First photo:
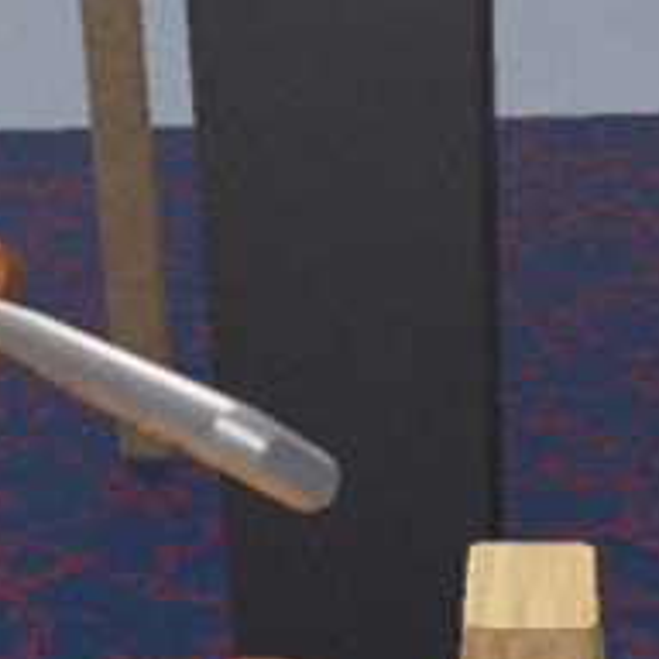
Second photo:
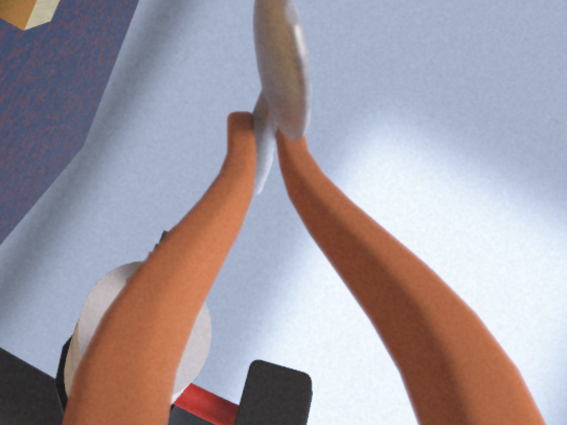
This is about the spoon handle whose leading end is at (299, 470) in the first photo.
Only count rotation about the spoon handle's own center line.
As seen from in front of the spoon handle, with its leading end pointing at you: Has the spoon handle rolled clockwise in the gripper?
Yes
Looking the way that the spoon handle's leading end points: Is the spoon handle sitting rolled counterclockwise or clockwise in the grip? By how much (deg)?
Counterclockwise, 14.3°
